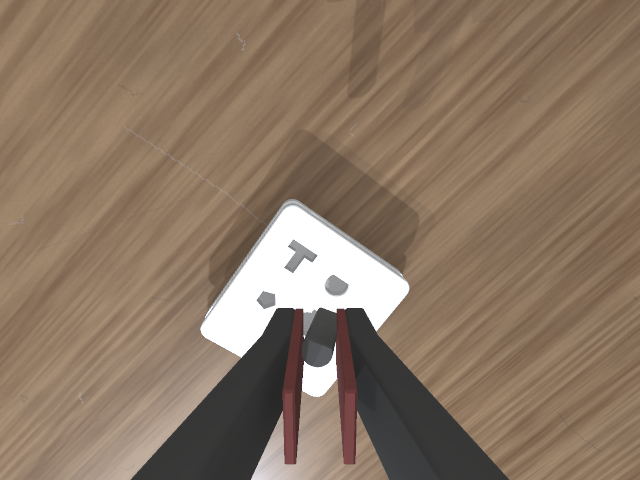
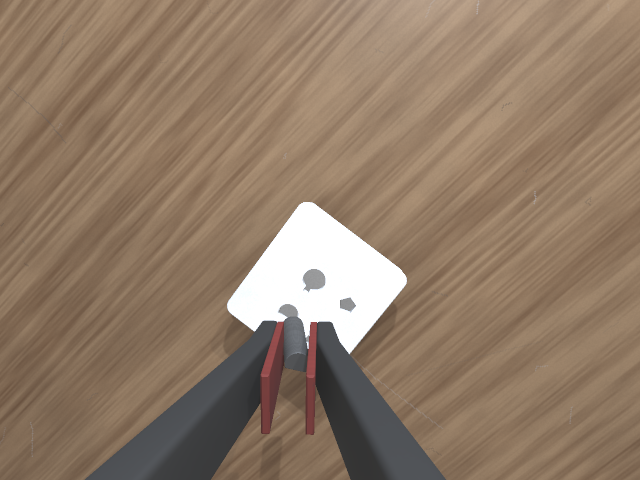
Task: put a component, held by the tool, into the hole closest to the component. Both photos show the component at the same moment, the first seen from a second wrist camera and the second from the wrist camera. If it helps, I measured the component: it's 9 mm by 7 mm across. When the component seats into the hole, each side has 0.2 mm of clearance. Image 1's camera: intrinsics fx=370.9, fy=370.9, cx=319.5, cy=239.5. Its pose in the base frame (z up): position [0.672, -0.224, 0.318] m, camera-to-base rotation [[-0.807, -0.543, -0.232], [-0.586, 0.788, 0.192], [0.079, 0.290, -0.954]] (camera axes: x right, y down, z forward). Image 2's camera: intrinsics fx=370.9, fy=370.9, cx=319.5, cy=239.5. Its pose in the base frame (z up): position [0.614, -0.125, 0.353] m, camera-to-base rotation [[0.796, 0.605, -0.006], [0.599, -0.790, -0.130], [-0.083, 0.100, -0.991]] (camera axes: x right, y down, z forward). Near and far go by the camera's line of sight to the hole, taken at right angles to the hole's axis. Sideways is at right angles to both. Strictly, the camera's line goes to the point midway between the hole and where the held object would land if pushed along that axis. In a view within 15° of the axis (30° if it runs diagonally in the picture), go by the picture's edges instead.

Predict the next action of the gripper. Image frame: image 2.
Tilt the component's back end 15.2° left and 2.7° towards the camera, pivoting on its tip. Twist it 18.3° clockwise, as seen from its back end. Shift the component 4.2 mm left and 4.5 mm away from the camera. Then push it straight in.
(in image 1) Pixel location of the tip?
(328, 317)
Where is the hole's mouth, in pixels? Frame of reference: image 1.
(337, 285)
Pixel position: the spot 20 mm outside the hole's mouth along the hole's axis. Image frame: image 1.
(344, 308)
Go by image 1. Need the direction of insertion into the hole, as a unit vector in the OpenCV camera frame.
[-0.08, -0.29, 0.95]
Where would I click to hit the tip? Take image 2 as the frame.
(292, 325)
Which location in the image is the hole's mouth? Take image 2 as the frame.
(287, 314)
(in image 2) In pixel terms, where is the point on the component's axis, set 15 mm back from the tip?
(295, 344)
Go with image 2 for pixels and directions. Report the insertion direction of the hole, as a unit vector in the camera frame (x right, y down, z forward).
[0.08, -0.10, 0.99]
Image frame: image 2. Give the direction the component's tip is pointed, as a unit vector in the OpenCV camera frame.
[-0.13, -0.26, 0.96]
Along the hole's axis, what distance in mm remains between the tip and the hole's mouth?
22.1 mm
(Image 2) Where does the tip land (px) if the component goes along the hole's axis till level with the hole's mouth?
(299, 310)
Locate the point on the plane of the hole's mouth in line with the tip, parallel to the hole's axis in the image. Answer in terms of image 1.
(322, 290)
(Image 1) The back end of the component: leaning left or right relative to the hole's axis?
Left
